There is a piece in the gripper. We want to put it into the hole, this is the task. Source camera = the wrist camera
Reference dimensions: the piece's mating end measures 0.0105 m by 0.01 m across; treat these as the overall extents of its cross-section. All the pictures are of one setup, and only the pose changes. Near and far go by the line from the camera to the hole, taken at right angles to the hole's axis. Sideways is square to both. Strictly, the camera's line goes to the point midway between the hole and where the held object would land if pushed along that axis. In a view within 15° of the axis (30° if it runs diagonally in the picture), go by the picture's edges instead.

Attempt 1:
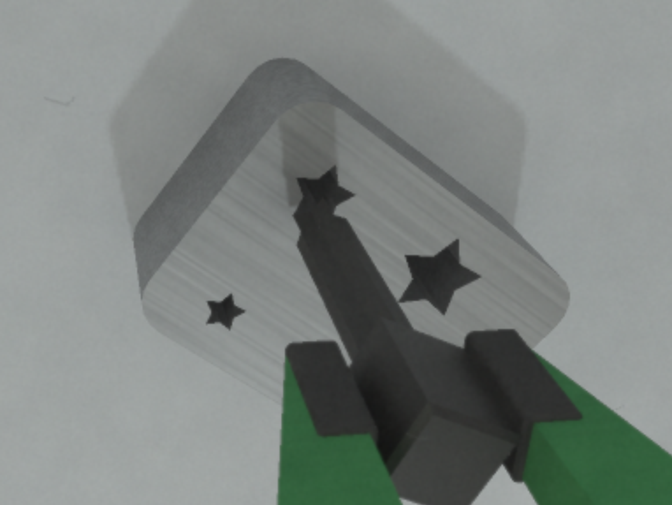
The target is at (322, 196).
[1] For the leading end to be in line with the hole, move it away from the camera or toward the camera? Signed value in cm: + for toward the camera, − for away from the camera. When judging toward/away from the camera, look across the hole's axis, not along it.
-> 0.18

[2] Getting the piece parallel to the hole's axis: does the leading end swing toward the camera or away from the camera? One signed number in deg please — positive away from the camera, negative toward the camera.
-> 0

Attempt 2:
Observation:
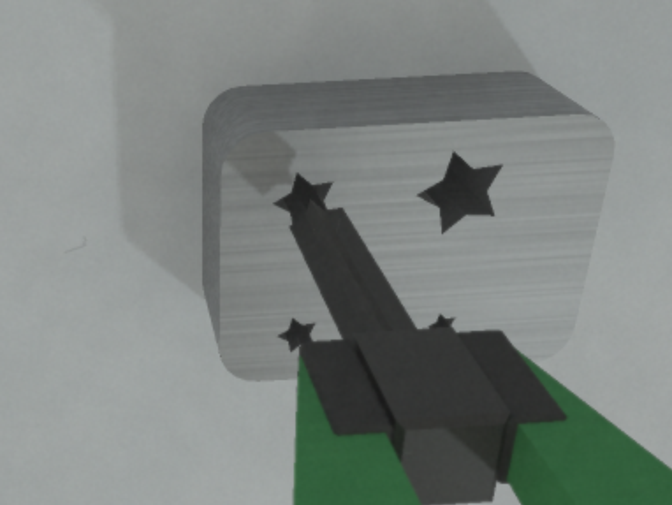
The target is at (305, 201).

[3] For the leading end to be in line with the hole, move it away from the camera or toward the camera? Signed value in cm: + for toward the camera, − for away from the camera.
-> 0.00

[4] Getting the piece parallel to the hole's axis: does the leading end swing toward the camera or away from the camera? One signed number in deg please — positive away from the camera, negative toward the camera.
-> 0

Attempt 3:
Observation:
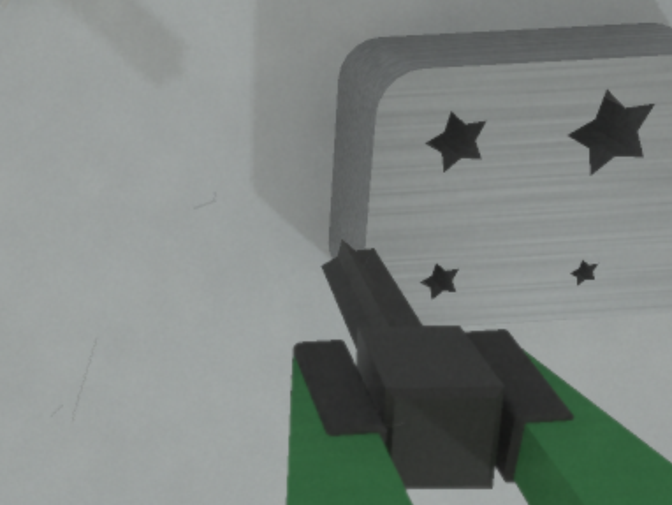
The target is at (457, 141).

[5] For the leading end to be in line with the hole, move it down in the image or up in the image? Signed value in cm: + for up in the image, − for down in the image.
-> 1.88

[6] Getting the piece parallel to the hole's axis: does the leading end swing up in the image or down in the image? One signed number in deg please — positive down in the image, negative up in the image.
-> -7
